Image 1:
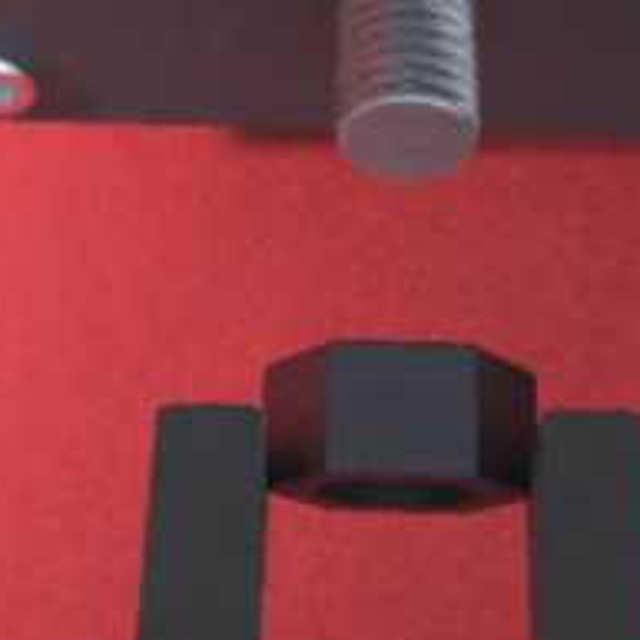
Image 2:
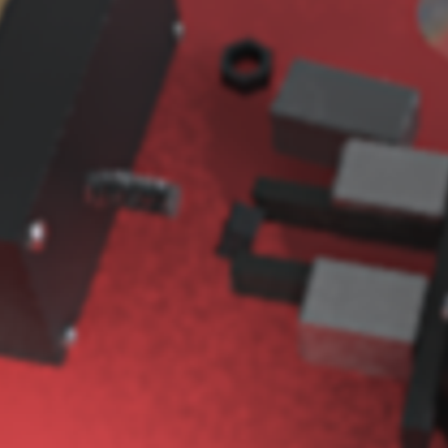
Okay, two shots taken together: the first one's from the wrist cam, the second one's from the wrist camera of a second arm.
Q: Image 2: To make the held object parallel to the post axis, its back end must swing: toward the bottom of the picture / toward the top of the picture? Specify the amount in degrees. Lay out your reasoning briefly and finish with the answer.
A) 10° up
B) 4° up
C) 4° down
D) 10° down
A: Leading end at (224,227)
10 mm back along its center line: (267,243)
If it were straight, that would be at (268,235)
The difference has a component of 8.2 px toward the bottom of the picture
At about 4.61 px/mm, that's 8.2 / 4.61 = 1.8 mm
Its back end leans asin(1.8 / 10) = 10° that way, so its leading end points toward the top of the picture
Final answer: A
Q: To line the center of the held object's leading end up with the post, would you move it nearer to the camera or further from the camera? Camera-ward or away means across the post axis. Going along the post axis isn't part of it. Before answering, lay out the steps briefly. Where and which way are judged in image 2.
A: Image 2: leading end at (224,227), post at (176,201)
Image 1: leading end at (400,367), post at (407,142)
Let g be the gap along the axis, d the offset away from image 2's camera, and s the offset downward in image 2
s ≈ 3.9 mm
In image 2 it looks 11.0 mm out along the axis: 0.97 g + 0.24 d = 11.0
In image 1 it looks -0.4 mm across the axis (right is positive): 0.5 d - 0.86 s = -0.4
Solving: g = 9.9 mm, d = 5.9 mm
Final answer: nearer
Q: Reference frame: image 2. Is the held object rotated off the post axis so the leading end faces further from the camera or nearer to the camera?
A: nearer
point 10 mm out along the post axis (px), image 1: (408,297)
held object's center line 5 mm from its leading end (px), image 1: (398,460)
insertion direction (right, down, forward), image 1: [0.02, -0.77, 0.63]
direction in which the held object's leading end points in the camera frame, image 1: [0.03, -0.93, 0.36]
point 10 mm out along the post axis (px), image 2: (221,209)
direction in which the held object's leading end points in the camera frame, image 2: [-0.93, -0.33, -0.18]
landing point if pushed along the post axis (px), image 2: (180,220)
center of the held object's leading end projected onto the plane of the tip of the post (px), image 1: (400,218)
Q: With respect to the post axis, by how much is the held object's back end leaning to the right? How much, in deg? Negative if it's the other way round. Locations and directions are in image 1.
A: -1
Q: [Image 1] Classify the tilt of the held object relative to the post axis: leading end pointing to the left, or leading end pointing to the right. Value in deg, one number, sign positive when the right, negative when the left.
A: 1
